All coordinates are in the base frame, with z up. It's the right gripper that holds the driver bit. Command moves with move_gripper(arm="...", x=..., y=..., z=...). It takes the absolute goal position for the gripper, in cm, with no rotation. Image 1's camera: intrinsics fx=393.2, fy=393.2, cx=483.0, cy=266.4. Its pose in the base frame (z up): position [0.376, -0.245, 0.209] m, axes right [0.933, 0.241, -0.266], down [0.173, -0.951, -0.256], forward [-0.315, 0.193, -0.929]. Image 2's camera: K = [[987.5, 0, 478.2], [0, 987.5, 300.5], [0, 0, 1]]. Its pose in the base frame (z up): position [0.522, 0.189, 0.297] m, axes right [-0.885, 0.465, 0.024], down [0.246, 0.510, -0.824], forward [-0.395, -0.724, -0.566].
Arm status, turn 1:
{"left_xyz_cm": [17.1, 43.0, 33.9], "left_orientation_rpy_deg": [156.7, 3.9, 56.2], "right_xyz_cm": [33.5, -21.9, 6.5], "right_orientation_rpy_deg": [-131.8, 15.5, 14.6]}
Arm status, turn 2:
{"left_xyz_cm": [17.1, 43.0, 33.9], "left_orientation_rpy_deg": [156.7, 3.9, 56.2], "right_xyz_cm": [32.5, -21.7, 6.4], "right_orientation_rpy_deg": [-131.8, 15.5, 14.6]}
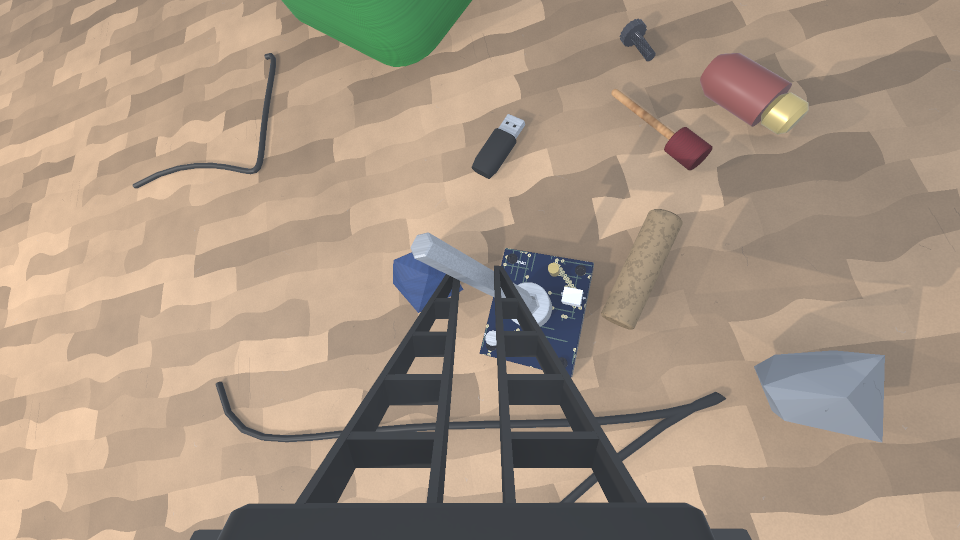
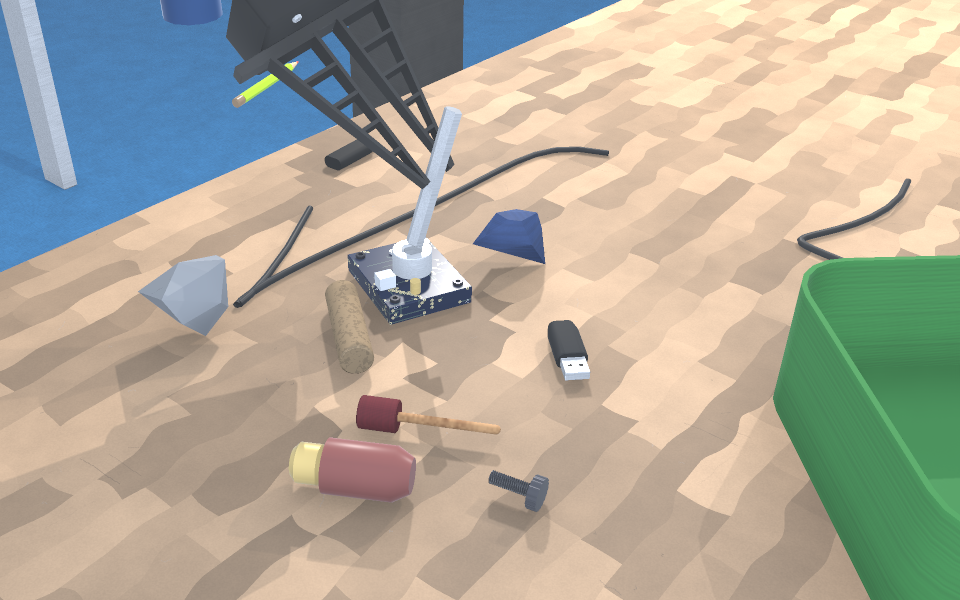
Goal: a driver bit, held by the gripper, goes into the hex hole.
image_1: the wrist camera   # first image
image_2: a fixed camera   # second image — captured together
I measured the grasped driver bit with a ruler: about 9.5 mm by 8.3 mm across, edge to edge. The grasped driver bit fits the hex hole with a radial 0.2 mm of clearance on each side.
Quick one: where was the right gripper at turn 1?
[33.5, -21.9, 6.5]

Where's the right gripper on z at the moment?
6.4 cm
